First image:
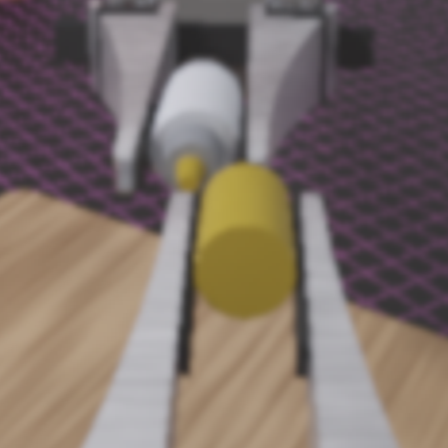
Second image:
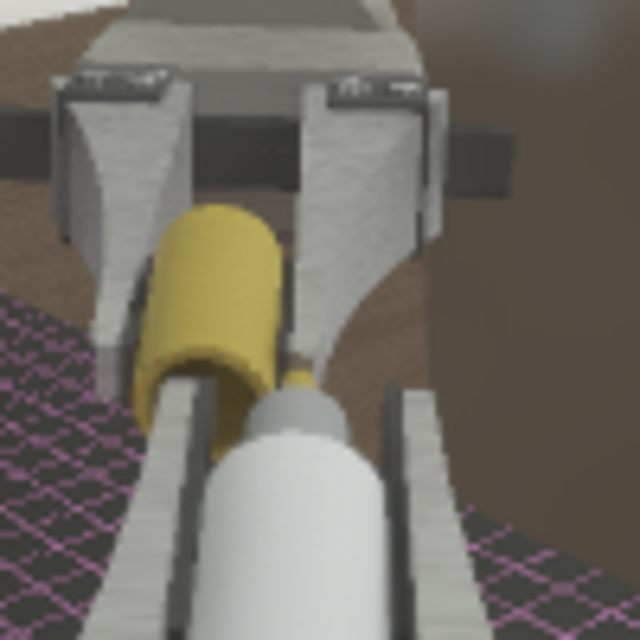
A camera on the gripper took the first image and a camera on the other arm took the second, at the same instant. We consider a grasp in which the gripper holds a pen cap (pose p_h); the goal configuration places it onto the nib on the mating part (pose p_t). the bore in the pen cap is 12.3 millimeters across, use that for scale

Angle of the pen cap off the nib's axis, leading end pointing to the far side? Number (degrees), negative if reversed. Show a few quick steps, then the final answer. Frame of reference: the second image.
Leading end at (201, 406)
30 mm back along its center line: (217, 265)
If it were straight, that would be at (217, 265)
The difference has a component of 0.0 px to the far side
At about 7.15 px/mm, that's 0.0 / 7.15 = 0.0 mm
Its tail end leans asin(0.0 / 30) = 0° that way
Answer: 0
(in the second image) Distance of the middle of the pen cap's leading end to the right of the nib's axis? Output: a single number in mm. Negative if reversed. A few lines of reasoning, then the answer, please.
Leading end at (201, 406), nib at (298, 383)
Gap along the axis ≈ 0.1 mm
Pushed straight on, it lands at (201, 406)
Its miss has a component of 94.7 px left
Scale that way ≈ 9.39 px/mm
Offset = 94.7 / 9.39 = 10.1 mm
Answer: -10.1
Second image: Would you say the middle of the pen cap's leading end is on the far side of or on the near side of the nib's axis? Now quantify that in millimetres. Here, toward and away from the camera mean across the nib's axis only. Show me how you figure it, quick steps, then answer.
The second image: leading end at (201, 406), nib at (298, 383)
The first image: leading end at (246, 204), nib at (188, 184)
Let g be the gap along the axis, d the offset away from the second image's camera, and s the offset to the right in the second image
s ≈ -10.1 mm
In the second image it looks -2.8 mm out along the axis: 0.56 g - 0.83 d - 0.04 s = -2.8
In the first image it looks 1.7 mm out along the axis: 0.31 g + 0.93 d + 0.21 s = 1.7
Solving: g = 0.2 mm, d = 4.0 mm
Answer: far side, 4.0 mm
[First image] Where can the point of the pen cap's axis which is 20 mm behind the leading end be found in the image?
(245, 246)
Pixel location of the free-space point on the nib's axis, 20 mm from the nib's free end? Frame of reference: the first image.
(181, 223)
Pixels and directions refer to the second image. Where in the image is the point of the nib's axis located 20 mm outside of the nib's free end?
(302, 286)
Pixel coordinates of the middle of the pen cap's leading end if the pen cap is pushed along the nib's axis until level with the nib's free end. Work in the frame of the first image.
(246, 204)
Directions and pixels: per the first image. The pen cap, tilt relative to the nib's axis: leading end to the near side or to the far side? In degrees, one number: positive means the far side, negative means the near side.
0
